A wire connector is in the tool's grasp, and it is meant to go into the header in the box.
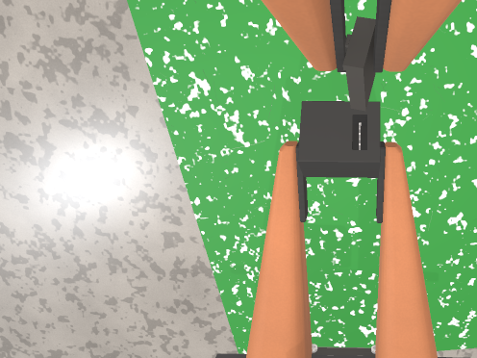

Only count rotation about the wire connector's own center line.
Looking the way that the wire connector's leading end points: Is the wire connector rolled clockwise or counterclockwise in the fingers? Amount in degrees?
Clockwise, 13 degrees

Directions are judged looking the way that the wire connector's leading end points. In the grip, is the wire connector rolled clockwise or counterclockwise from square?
Clockwise

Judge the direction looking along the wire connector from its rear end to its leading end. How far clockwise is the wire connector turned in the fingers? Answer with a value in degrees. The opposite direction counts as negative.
13

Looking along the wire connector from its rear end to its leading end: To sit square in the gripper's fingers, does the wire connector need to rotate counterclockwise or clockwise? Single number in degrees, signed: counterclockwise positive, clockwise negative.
13
